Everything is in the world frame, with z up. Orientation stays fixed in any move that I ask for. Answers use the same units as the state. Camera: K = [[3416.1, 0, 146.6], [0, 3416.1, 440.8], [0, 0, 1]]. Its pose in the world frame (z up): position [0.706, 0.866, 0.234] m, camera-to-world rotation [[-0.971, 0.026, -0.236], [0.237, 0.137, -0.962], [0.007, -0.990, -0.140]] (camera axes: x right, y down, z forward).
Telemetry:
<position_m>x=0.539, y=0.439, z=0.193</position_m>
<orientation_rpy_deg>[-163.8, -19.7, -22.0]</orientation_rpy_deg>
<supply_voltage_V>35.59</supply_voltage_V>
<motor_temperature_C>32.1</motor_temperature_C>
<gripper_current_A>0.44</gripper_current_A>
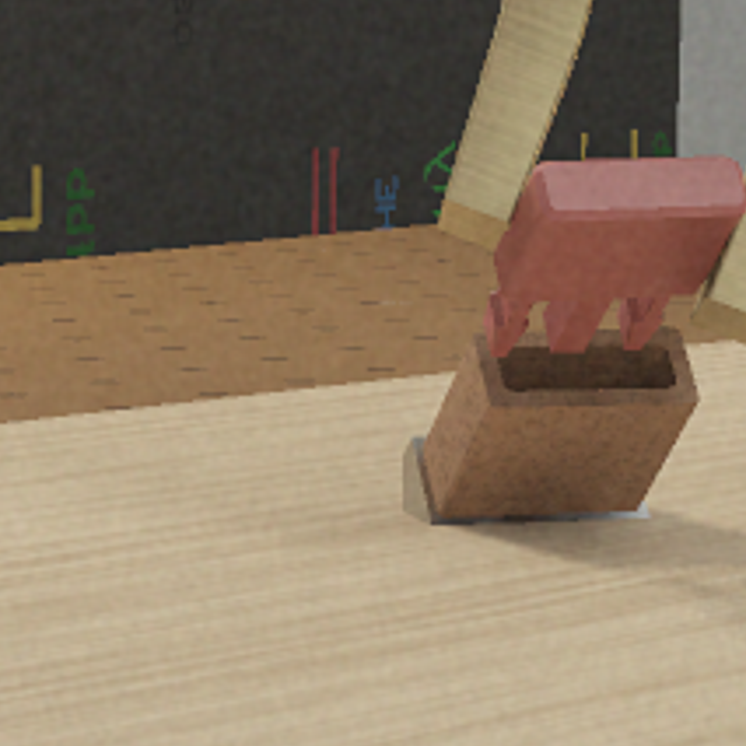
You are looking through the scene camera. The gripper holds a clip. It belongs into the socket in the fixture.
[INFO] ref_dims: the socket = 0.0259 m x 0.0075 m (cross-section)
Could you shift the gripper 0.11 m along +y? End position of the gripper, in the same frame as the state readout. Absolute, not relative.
x=0.539, y=0.549, z=0.193

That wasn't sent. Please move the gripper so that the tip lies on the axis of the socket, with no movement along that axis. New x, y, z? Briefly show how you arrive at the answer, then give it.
Now at x=0.539, y=0.439, z=0.193
Move by x=-0.005, y=0.002, z=-0.002
x: 0.539 - 0.005 = 0.534
y: 0.439 + 0.002 = 0.441
z: 0.193 - 0.002 = 0.191
Final answer: x=0.534, y=0.441, z=0.191
